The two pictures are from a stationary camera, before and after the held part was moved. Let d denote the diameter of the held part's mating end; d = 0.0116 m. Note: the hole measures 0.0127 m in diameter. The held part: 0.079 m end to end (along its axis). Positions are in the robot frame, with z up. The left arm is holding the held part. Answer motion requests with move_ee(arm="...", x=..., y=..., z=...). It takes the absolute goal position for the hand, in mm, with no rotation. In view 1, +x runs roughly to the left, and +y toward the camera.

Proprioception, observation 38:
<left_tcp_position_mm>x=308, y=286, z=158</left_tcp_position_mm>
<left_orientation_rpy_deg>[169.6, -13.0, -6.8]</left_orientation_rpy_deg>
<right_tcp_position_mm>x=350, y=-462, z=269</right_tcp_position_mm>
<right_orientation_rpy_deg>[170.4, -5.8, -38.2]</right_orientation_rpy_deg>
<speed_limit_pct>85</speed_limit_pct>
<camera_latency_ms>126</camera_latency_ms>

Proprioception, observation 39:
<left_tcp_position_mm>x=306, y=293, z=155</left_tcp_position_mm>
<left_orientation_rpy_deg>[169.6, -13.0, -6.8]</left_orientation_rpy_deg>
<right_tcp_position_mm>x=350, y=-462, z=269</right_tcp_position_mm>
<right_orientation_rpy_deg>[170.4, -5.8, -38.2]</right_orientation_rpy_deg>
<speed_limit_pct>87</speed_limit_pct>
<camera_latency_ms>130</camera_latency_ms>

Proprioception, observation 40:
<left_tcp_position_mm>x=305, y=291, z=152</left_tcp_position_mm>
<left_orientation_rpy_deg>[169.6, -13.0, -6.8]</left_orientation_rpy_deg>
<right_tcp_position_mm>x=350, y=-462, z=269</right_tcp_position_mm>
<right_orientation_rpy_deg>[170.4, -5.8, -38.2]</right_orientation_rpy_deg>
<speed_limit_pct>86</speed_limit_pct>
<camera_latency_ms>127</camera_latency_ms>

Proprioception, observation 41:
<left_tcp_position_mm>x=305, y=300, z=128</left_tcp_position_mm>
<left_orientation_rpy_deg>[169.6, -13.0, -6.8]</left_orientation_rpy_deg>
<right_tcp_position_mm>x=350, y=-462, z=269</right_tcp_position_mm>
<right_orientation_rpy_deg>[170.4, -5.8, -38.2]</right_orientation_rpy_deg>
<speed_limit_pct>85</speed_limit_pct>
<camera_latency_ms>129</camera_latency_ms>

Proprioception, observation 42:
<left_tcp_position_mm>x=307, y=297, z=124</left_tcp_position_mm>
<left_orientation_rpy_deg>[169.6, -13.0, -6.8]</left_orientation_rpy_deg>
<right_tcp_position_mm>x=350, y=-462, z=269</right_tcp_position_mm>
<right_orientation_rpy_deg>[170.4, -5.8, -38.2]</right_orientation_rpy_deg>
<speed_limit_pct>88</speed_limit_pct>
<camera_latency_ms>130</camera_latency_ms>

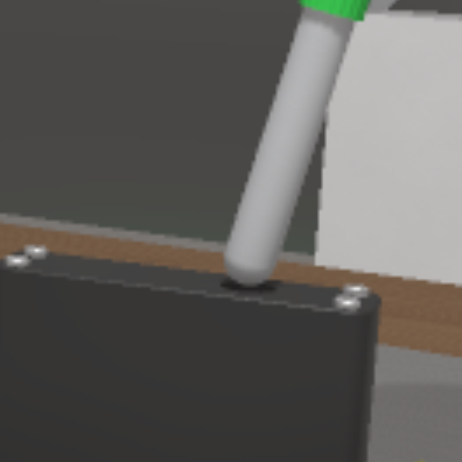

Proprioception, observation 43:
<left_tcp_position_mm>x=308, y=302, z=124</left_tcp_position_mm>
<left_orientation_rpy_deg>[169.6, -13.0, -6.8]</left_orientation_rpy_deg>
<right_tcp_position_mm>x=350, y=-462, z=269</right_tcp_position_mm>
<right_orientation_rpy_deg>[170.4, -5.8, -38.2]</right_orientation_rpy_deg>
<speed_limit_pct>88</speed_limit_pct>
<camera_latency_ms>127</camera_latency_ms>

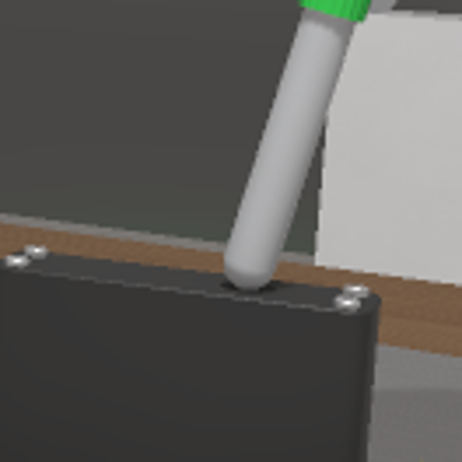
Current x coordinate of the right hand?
350 mm
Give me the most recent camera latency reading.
127 ms
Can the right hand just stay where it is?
move_ee(arm="right", x=350, y=-462, z=269)
